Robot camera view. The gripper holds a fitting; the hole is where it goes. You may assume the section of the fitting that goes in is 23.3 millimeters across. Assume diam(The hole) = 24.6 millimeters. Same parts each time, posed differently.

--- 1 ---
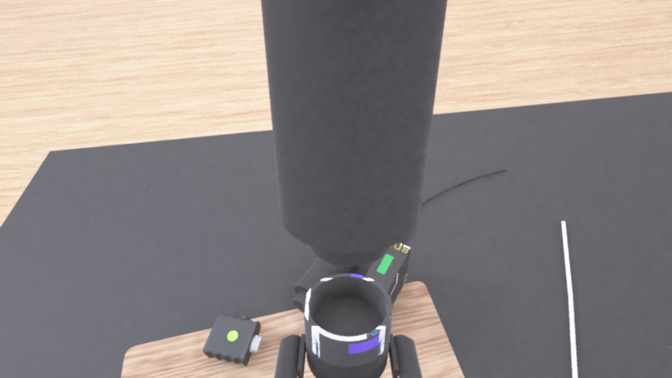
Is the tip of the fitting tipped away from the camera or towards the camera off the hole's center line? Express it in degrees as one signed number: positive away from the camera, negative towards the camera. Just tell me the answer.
0
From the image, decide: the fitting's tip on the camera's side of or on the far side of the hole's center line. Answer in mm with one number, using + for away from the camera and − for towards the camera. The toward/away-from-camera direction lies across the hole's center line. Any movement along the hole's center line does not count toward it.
0.0
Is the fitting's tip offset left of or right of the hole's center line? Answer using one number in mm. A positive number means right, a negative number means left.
0.0
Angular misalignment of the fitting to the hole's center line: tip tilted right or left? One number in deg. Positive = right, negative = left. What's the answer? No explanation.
0
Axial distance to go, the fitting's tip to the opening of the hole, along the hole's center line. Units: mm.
24.5 mm

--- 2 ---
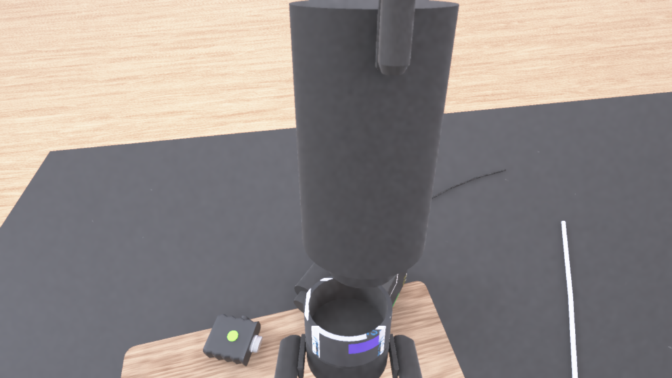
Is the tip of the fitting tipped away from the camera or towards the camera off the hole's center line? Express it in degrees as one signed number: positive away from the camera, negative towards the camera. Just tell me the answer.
0
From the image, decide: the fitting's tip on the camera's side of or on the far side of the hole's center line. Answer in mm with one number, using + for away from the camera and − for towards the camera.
7.8
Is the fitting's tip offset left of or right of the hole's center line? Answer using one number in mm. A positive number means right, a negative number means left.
4.0
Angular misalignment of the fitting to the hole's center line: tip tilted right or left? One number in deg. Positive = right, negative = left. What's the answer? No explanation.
0
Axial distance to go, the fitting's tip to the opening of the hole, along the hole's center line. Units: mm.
9.8 mm

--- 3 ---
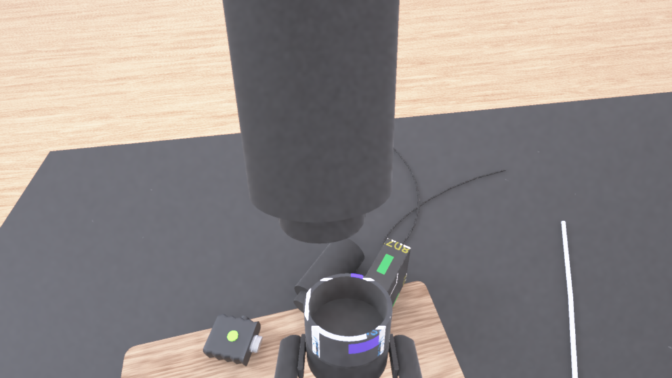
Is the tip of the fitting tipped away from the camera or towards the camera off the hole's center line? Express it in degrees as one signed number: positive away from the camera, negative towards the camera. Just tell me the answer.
-4
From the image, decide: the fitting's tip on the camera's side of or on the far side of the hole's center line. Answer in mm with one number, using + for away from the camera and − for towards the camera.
0.4
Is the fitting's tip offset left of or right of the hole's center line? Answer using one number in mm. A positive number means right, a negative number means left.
-7.3
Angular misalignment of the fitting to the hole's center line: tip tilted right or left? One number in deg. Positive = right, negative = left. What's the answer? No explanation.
1
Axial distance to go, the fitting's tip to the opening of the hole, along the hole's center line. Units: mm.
30.7 mm

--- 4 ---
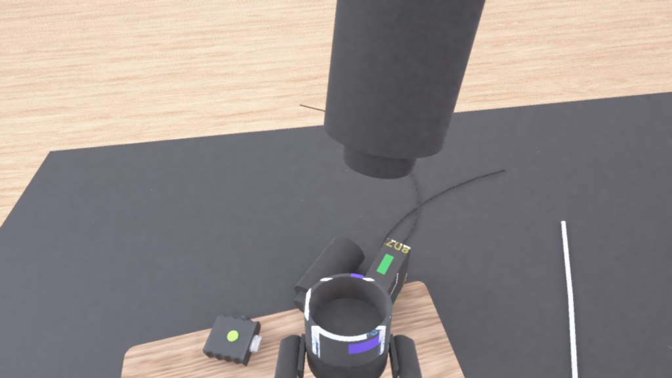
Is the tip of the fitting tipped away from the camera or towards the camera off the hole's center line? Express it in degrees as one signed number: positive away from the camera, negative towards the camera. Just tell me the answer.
0
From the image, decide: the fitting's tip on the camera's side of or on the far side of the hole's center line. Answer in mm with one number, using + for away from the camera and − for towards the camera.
24.3
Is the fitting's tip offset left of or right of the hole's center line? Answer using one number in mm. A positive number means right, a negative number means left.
7.5
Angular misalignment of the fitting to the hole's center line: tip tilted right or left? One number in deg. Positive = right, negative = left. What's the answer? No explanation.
-7
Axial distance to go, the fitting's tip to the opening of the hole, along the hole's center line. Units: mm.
37.4 mm

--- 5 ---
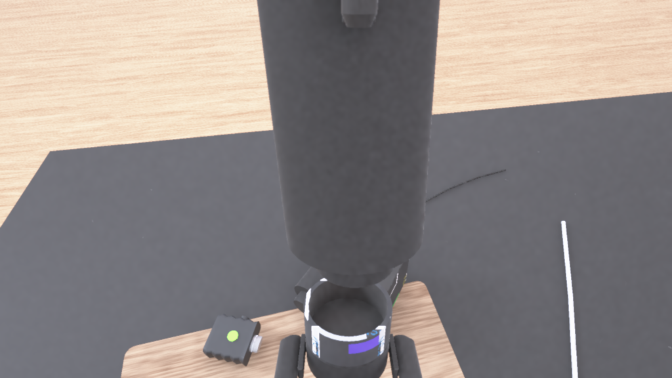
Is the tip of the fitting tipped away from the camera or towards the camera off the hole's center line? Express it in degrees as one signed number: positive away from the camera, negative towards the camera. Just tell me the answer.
-2
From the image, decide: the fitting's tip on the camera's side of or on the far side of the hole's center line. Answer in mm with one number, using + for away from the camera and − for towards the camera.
-1.3
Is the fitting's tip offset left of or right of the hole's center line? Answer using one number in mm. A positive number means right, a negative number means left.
1.9
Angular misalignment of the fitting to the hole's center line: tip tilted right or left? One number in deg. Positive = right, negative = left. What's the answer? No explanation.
3
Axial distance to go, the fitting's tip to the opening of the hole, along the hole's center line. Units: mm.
18.2 mm

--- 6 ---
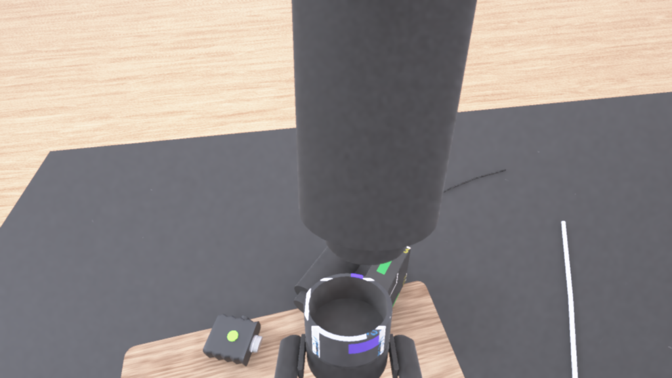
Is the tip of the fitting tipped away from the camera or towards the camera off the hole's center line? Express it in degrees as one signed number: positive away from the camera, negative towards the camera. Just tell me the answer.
-1
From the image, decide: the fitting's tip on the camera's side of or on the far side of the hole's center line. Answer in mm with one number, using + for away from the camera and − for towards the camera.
0.4
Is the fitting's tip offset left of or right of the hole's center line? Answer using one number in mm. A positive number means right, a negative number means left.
4.6
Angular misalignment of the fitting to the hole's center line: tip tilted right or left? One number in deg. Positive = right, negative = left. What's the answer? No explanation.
-1
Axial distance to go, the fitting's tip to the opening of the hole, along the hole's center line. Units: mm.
24.8 mm

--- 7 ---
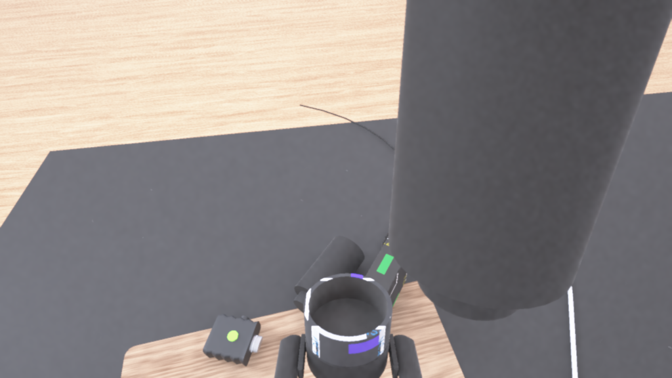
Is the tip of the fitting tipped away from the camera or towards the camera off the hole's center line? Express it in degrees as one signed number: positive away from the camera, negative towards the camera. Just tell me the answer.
-2
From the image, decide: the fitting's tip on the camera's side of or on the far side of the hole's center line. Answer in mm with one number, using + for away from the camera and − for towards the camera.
-15.5
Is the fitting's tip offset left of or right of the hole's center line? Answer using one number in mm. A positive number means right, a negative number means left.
29.8
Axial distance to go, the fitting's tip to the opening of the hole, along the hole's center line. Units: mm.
29.0 mm

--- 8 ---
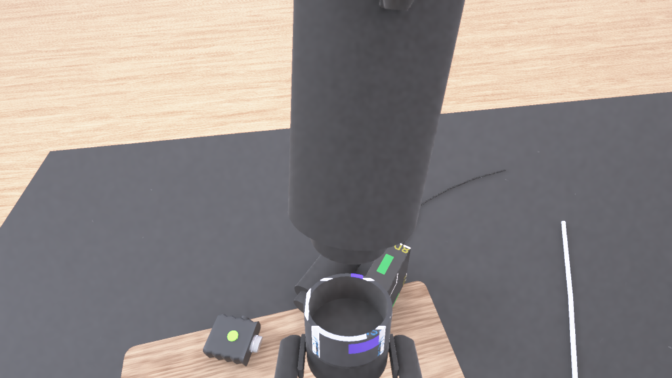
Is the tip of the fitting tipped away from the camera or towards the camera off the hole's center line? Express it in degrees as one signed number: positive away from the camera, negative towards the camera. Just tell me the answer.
-2
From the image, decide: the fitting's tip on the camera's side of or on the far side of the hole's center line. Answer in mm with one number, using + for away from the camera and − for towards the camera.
5.9
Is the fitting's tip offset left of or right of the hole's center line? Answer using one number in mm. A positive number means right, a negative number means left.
-0.1
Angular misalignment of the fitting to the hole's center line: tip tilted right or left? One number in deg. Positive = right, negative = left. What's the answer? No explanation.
-5
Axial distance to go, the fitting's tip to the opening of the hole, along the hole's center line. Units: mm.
19.9 mm
